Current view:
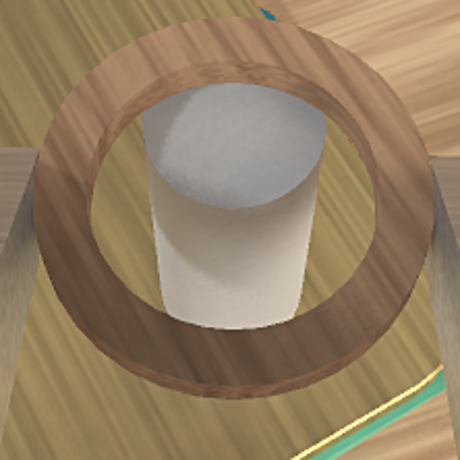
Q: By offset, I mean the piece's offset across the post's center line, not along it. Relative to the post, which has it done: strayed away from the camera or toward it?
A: toward
